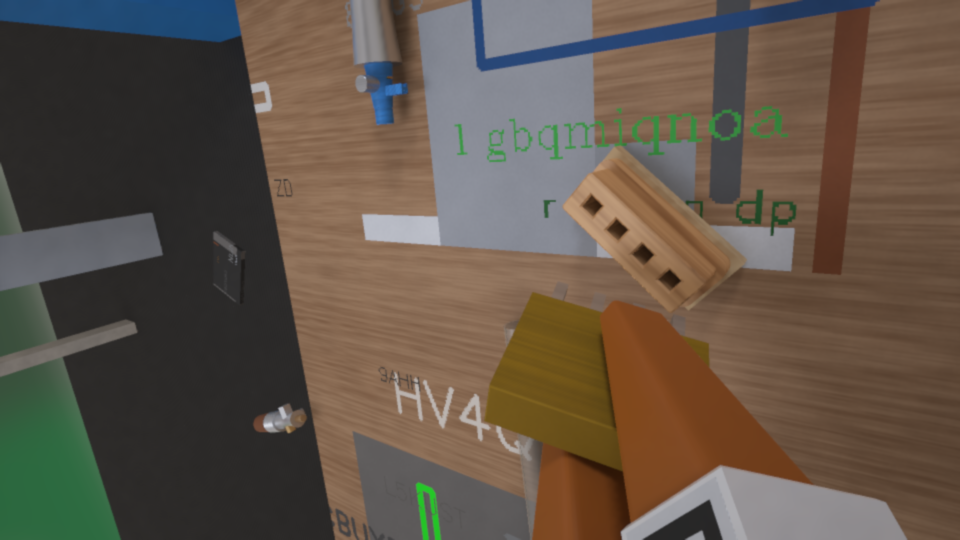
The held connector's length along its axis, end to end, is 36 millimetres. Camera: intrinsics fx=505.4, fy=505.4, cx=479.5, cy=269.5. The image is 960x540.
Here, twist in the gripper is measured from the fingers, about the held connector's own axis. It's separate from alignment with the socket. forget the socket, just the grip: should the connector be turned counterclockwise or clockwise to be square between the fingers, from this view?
clockwise
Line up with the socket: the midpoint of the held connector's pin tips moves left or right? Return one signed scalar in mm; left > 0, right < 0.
+3.2
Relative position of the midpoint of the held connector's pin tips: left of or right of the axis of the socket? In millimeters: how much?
3.2 mm right
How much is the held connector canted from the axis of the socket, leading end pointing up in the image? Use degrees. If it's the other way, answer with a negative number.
+15.4
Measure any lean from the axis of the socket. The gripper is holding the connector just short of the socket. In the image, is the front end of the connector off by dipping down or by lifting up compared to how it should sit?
up
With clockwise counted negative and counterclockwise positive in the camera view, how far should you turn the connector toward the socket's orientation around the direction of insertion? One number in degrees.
-24.1°
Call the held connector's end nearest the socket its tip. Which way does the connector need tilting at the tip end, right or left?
Right
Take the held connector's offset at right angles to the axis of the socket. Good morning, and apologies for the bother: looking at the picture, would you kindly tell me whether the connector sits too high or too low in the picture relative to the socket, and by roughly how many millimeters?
Too low, by 9.5 mm
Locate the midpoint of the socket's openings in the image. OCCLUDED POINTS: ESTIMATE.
(629, 242)
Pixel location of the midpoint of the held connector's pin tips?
(618, 303)
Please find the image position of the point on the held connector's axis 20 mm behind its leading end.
(603, 369)
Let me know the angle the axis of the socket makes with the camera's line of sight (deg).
22.6
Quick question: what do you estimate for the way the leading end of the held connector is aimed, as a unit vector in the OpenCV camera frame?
[0.34, -0.53, 0.77]
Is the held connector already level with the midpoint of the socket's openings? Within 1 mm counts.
No
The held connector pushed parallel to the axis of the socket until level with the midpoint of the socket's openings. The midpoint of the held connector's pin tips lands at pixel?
(639, 285)
